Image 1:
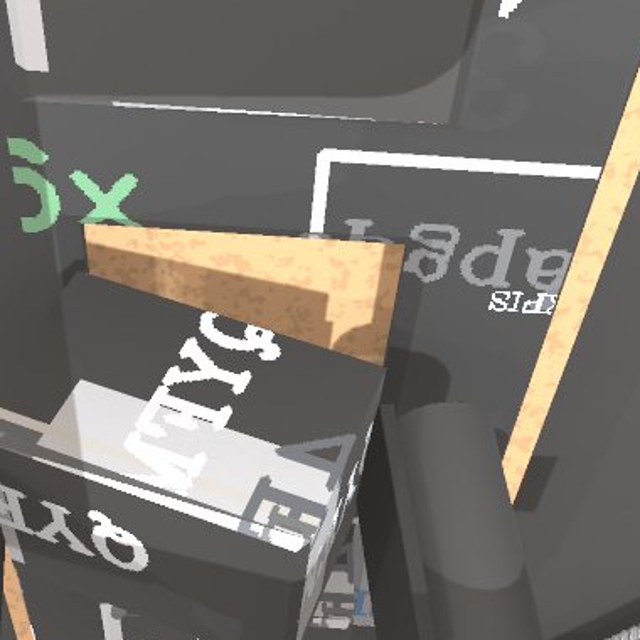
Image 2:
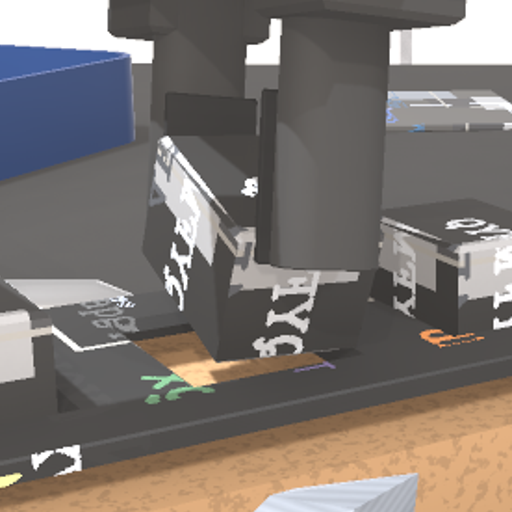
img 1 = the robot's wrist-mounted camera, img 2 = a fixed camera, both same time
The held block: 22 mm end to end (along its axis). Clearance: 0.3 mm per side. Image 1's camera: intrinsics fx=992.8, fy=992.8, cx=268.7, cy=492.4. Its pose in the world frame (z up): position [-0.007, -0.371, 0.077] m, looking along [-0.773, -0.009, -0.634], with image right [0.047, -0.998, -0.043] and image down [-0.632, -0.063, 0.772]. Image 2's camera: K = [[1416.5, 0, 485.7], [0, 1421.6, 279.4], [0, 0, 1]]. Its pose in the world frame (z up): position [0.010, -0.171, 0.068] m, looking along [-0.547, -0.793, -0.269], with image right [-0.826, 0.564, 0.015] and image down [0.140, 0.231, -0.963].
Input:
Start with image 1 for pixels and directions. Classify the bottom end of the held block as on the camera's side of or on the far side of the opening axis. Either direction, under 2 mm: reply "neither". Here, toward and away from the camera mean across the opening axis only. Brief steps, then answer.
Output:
Image 1: leading end at (229, 393), opening at (239, 339)
Image 2: leading end at (246, 302), opening at (230, 338)
Let g be the gap along the axis, d the offset away from image 1's camera, and s the offset to the right in image 1
s ≈ -0.5 mm
In image 1 it looks 5.6 mm out along the axis: 0.67 g + 0.74 d = 5.6
In image 2 it looks 5.4 mm out along the axis: 0.95 g + 0.11 d + 0.29 s = 5.4
Solving: g = 5.5 mm, d = 2.6 mm
So: far side

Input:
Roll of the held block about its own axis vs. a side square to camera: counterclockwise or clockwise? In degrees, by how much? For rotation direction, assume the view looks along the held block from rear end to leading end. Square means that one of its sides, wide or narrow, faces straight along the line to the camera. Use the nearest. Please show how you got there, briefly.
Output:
Across its leading end, its midline runs from (101, 351) to (364, 437)
Square to the camera, that would run from (103, 323) to (352, 462)
So it's rolled about 18° counterclockwise
So: counterclockwise, 18°

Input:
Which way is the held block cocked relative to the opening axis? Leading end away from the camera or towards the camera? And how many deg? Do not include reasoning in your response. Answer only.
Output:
towards, 5°

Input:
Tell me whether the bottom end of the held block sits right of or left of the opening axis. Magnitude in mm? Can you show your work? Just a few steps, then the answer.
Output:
Leading end at (229, 393), opening at (239, 339)
Gap along the axis ≈ 5.5 mm
Pushed straight in, it lands at (233, 356)
Its miss has a component of 5.1 px left
Scale that way ≈ 9.53 px/mm
Offset = 5.1 / 9.53 = 0.5 mm
So: left, 0.5 mm

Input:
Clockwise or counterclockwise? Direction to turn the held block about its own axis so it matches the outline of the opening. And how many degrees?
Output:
counterclockwise, 1°

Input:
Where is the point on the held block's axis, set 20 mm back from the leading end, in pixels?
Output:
(145, 546)

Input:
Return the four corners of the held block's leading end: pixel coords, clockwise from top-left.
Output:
(91, 274), (378, 364), (351, 499), (110, 416)

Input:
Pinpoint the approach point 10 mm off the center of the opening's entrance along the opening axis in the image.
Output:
(233, 408)

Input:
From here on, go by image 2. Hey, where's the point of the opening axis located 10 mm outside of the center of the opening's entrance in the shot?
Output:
(228, 276)

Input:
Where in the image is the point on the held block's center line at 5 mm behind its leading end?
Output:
(251, 275)

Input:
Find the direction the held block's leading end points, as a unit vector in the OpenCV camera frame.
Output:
[-0.25, 0.85, 0.47]

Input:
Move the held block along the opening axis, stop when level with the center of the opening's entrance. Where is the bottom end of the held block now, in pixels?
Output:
(247, 336)
